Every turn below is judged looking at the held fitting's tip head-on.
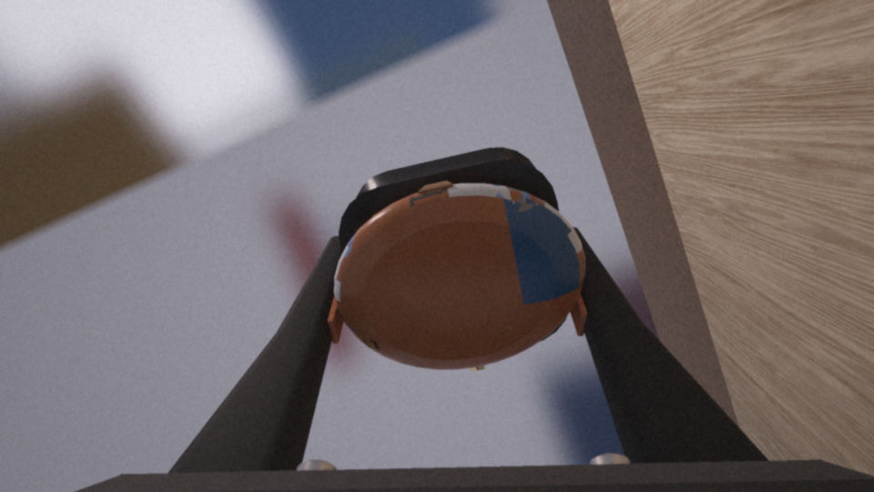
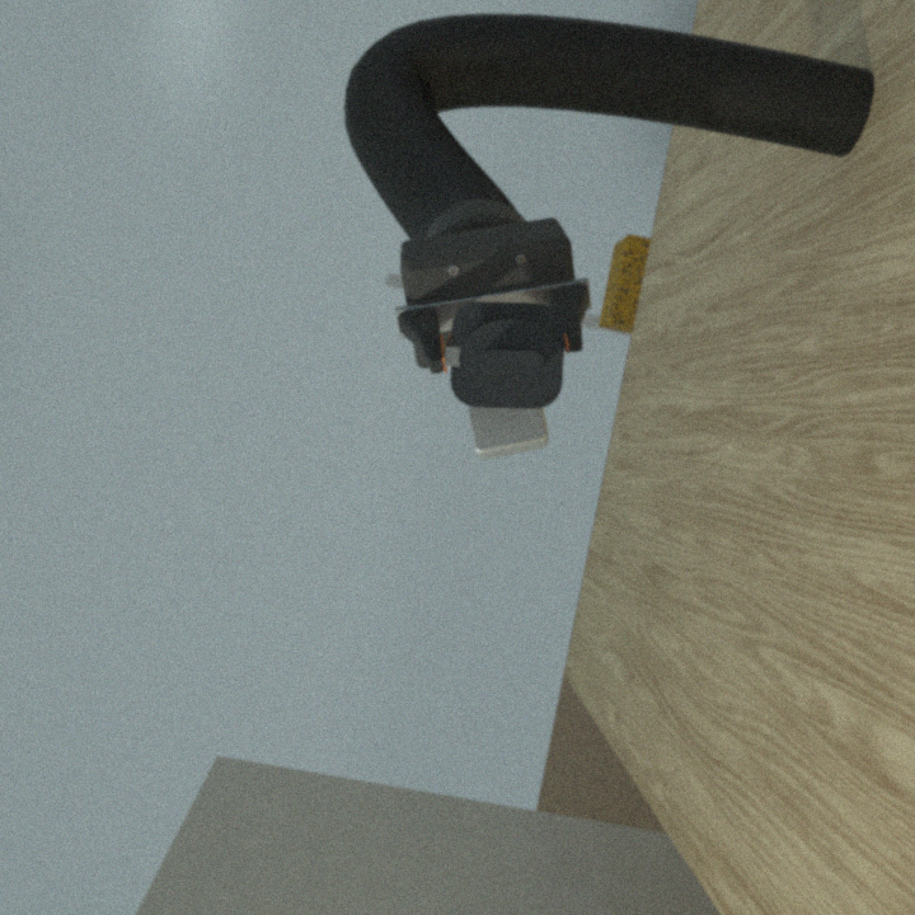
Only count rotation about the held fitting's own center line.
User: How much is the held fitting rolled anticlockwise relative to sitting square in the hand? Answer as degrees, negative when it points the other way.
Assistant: -10
